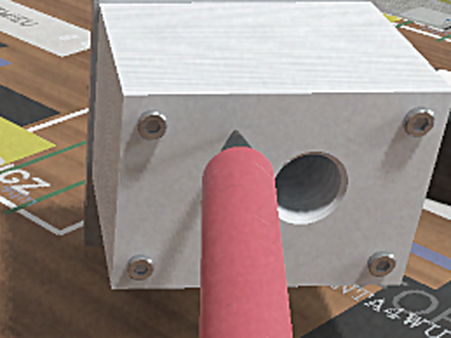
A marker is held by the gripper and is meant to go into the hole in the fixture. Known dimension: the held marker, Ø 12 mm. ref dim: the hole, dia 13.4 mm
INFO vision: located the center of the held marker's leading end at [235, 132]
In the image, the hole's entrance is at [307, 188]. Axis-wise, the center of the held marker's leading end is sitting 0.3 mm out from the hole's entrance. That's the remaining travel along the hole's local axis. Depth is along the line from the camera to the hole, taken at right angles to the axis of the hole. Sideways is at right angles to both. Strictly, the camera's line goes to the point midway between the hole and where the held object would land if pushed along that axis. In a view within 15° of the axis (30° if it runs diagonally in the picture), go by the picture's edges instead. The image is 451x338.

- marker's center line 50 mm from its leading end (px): [242, 274]
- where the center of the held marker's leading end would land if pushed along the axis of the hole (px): [235, 132]
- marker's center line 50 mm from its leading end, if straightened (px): [302, 278]

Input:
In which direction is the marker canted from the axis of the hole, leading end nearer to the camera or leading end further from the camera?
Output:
further

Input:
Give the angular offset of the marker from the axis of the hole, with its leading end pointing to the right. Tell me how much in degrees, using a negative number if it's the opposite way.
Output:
8

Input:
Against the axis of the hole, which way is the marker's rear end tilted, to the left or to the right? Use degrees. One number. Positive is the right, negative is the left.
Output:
-8

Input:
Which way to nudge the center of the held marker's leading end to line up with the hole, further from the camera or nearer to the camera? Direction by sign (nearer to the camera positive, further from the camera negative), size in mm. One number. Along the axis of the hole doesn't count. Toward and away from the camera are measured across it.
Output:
-18.1

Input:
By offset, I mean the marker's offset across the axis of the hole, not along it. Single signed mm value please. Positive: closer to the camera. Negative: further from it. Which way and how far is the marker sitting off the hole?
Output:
18.1
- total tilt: 10°
